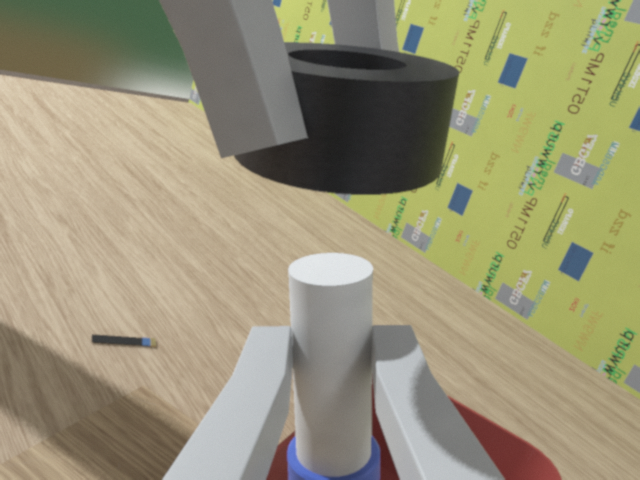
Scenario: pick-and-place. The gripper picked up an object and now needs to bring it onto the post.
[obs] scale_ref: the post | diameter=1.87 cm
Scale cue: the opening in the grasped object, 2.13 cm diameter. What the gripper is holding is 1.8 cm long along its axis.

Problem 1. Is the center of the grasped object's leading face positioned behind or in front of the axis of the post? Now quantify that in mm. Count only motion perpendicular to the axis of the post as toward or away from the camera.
In front, 8.1 mm
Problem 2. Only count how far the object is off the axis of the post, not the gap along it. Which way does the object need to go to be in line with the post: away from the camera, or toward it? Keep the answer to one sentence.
It needs to go away from the camera.
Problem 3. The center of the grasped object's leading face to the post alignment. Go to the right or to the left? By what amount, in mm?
Left, 1.7 mm
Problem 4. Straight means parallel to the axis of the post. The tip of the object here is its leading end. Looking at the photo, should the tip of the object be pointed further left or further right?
It should be pointed further right.
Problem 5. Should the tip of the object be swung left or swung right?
It should be swung right.
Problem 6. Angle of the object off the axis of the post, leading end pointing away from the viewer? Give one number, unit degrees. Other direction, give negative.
6
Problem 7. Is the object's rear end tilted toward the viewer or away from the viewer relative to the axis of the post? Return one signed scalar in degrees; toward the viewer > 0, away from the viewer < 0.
6
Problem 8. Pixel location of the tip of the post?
[330, 268]
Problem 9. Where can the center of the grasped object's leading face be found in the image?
[337, 157]
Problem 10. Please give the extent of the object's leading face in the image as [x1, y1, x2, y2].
[232, 129, 440, 195]
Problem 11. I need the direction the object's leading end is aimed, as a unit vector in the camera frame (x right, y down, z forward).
[-0.08, 0.90, 0.43]
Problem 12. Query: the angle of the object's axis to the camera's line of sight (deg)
73 deg
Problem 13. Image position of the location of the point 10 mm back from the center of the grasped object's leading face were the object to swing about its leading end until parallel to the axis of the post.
[336, 104]
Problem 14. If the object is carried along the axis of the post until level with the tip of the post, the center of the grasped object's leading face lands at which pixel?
[338, 282]
